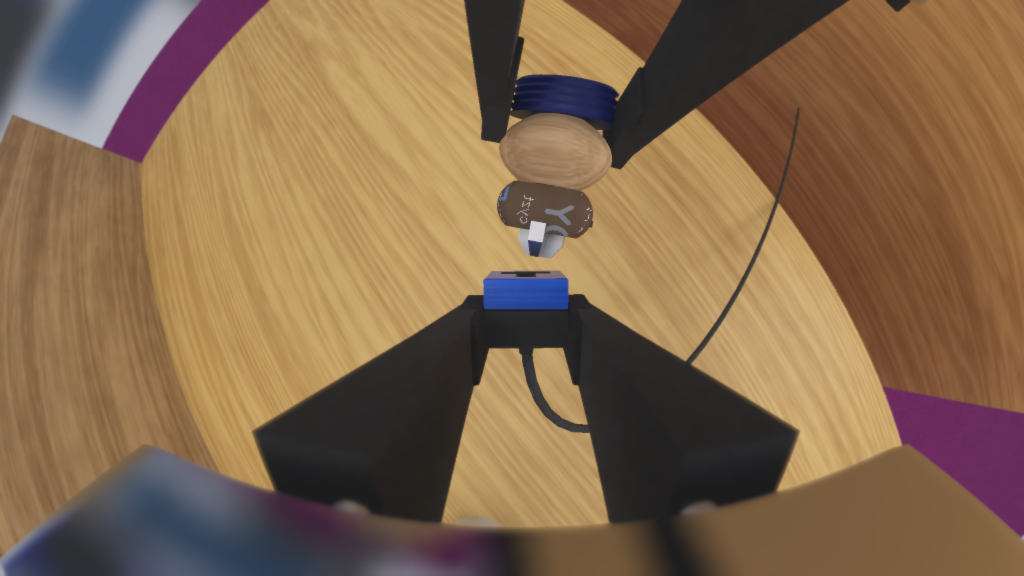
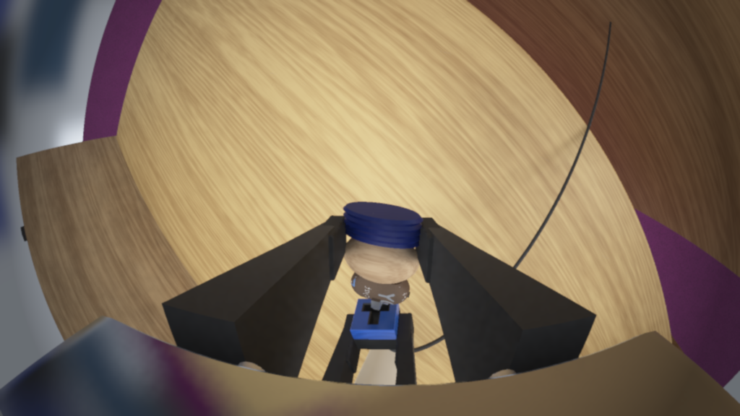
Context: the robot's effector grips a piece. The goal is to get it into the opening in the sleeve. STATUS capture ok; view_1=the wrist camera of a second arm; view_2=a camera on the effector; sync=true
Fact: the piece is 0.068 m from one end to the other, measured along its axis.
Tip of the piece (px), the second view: (379, 304)

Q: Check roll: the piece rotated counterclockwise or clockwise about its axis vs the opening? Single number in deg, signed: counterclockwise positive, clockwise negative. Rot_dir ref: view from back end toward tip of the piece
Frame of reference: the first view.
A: -11
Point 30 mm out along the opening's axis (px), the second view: (365, 280)
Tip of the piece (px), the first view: (536, 256)
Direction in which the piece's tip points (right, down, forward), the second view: [0.00, 0.88, 0.47]
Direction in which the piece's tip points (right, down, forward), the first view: [-0.18, 0.97, 0.14]
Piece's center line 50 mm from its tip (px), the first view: (559, 126)
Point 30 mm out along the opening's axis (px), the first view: (524, 191)
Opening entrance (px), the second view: (374, 313)
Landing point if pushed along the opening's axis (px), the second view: (381, 310)

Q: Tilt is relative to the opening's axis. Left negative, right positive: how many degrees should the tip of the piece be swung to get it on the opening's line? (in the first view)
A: 11°

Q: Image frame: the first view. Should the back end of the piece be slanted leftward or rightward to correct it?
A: It should be slanted leftward.
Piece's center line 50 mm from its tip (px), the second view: (381, 241)
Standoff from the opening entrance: 0.64 cm
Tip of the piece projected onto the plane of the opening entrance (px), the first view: (536, 273)
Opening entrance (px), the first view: (525, 274)

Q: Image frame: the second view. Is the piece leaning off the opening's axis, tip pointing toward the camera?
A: No

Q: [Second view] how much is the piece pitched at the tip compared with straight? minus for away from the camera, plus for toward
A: -3°
